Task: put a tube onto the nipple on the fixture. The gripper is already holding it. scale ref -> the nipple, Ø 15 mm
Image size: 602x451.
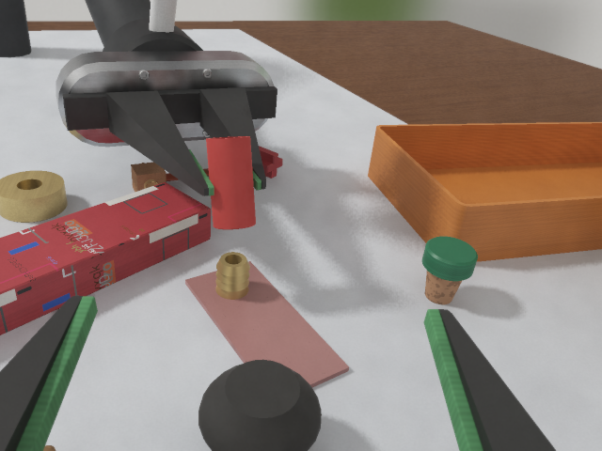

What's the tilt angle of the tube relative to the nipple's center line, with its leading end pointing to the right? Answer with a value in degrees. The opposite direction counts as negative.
6
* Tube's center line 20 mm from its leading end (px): [231, 178]
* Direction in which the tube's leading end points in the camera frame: [0.05, 0.98, 0.20]
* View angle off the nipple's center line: 55°
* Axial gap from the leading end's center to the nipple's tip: 17.6 mm
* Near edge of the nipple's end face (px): [233, 267]
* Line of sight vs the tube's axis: 79°
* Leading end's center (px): [234, 225]
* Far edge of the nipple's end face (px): [233, 252]
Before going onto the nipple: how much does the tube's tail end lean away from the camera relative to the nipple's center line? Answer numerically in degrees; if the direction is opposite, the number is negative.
20
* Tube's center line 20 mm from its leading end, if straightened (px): [236, 183]
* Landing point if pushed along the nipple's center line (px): [233, 259]
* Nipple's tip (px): [233, 259]
